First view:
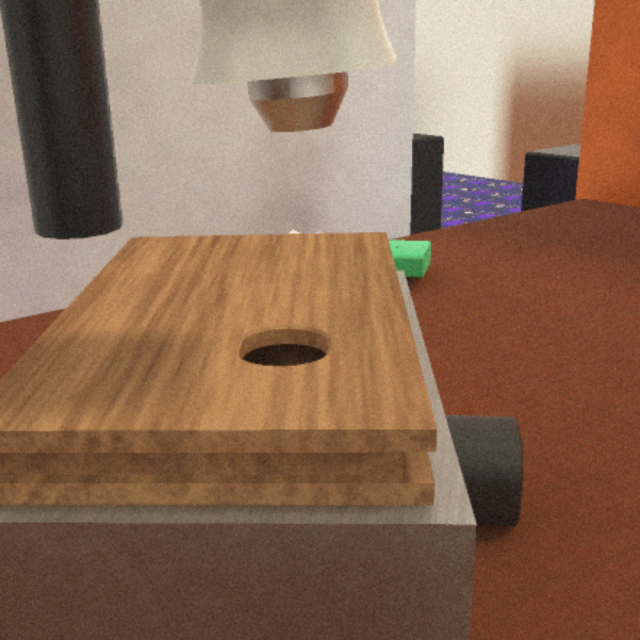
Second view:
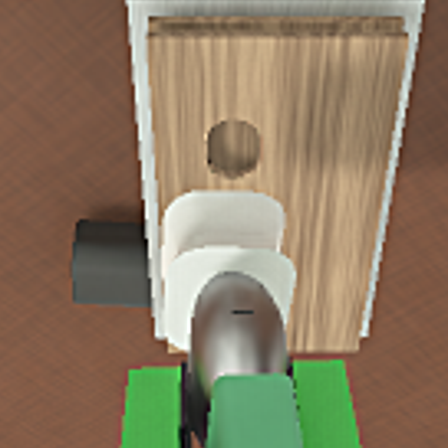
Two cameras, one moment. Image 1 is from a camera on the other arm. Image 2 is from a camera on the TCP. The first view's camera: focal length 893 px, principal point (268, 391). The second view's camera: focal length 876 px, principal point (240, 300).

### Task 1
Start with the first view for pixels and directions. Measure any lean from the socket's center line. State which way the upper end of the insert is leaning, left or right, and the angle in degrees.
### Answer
Left, 4 degrees
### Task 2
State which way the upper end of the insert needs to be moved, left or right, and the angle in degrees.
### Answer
Right, 4 degrees
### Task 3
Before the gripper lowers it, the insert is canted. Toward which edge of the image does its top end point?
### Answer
Left
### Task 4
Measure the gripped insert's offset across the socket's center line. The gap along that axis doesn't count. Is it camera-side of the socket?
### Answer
Yes.
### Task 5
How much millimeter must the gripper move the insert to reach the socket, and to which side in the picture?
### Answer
3.1 mm to the left
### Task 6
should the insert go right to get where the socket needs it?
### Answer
no
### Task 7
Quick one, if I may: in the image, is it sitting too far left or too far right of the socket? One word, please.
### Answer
right
